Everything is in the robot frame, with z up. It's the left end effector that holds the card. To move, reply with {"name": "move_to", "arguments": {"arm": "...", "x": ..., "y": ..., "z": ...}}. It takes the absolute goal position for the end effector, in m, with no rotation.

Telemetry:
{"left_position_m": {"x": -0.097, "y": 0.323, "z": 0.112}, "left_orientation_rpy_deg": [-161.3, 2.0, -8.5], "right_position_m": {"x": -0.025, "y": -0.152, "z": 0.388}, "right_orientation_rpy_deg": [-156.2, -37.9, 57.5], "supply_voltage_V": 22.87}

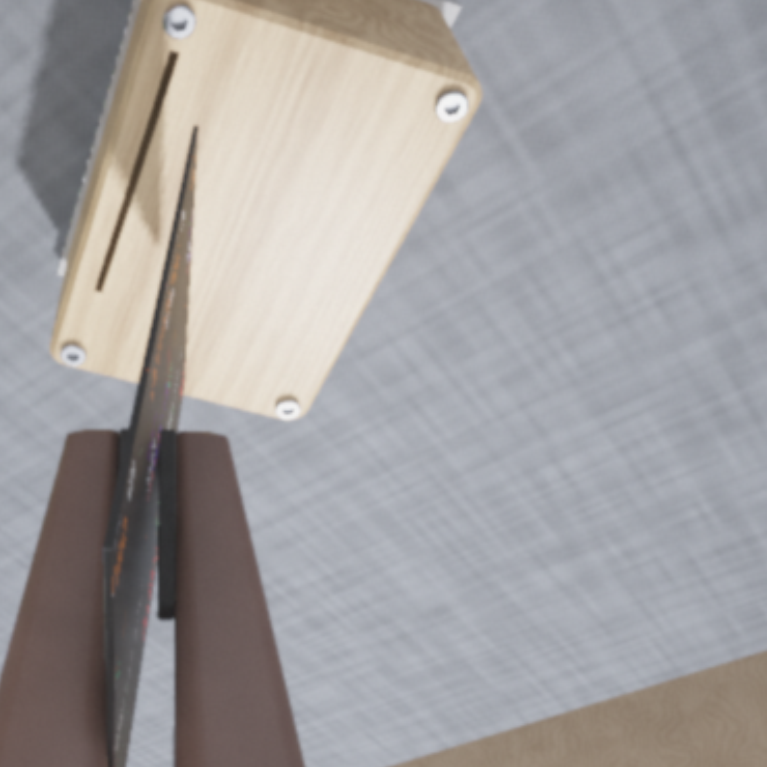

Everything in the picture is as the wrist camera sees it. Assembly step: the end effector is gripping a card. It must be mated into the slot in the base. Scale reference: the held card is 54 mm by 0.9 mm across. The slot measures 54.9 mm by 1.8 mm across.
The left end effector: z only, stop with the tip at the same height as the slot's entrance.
{"name": "move_to", "arguments": {"arm": "left", "x": -0.097, "y": 0.323, "z": 0.088}}
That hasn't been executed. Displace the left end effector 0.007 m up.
{"name": "move_to", "arguments": {"arm": "left", "x": -0.097, "y": 0.323, "z": 0.119}}
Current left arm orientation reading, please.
[-161.3, 2.0, -8.5]
